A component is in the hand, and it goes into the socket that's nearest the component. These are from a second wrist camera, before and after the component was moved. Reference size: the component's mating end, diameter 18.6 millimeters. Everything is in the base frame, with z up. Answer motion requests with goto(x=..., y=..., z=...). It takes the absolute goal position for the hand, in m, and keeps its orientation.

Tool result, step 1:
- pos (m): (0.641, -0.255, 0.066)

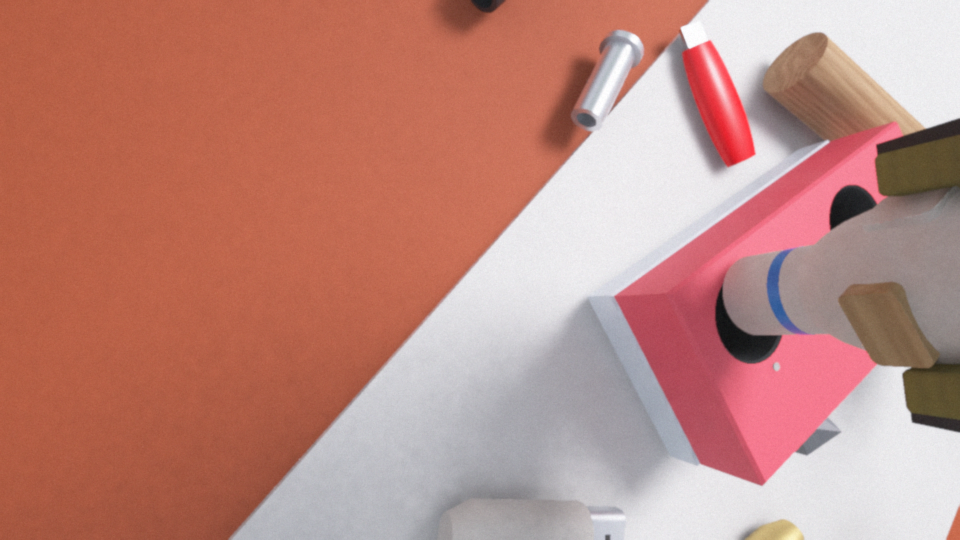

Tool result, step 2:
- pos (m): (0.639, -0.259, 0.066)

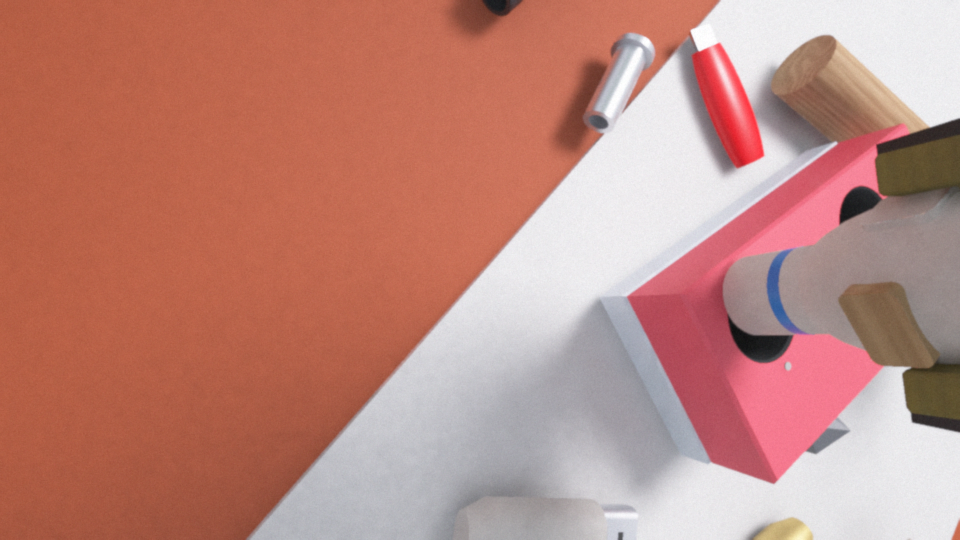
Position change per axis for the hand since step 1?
(-0.002, -0.004, 0.000)
